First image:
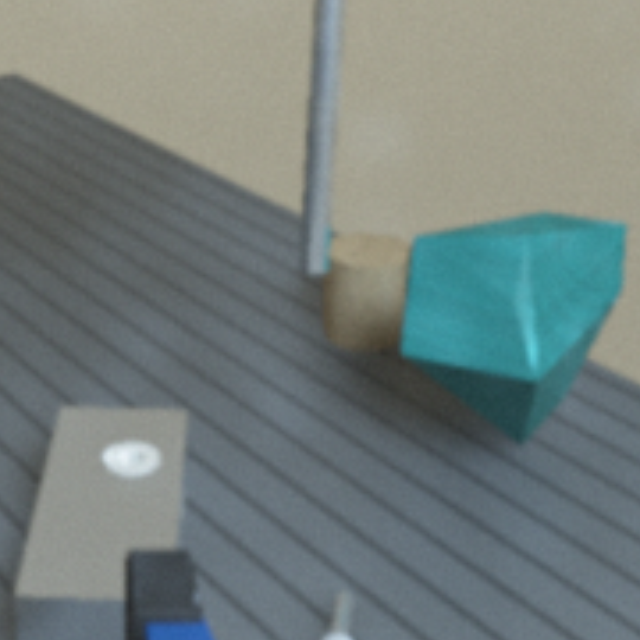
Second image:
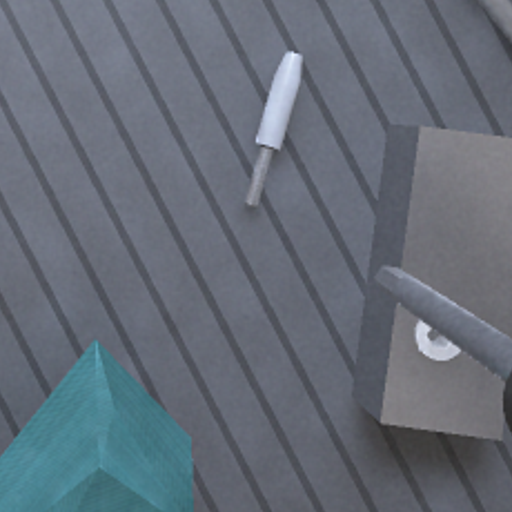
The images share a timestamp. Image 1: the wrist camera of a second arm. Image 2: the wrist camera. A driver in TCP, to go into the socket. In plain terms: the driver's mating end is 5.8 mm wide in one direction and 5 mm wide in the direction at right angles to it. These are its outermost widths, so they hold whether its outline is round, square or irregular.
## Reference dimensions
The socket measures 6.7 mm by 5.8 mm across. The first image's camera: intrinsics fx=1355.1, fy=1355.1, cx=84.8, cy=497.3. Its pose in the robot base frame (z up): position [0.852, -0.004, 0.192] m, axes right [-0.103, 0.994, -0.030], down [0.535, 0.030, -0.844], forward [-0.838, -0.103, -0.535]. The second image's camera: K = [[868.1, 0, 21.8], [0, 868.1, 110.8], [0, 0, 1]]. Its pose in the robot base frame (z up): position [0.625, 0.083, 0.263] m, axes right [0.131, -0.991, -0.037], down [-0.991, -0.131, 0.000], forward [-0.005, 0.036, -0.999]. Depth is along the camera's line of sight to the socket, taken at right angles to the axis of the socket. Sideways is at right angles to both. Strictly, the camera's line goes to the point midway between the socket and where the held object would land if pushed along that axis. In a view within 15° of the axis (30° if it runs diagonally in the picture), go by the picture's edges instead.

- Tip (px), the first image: [313, 271]
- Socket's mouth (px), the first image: [131, 456]
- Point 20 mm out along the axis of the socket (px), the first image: [130, 380]
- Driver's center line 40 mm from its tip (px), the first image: [326, 60]
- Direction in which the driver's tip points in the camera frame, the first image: [0.02, 0.88, 0.48]
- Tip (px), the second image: [387, 278]
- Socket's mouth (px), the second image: [440, 336]
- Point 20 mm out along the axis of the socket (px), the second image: [477, 358]
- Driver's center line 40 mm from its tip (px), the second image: [484, 344]
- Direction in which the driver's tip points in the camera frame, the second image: [0.05, -0.06, 1.00]
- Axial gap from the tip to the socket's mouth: 56 mm
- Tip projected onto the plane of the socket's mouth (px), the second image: [306, 237]
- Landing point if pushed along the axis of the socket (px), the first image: [298, 510]
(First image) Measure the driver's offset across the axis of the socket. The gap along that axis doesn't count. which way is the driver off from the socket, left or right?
right
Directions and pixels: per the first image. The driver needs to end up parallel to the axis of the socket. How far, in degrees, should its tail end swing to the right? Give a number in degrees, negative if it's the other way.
0
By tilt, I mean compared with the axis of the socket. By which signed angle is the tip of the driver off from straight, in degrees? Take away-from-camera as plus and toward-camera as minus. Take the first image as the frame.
-4°
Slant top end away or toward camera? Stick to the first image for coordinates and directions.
toward
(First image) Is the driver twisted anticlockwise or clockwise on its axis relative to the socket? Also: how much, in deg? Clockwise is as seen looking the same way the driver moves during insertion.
Anticlockwise, 8°
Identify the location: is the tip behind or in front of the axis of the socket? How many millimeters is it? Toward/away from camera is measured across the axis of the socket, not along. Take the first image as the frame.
In front, 21 mm
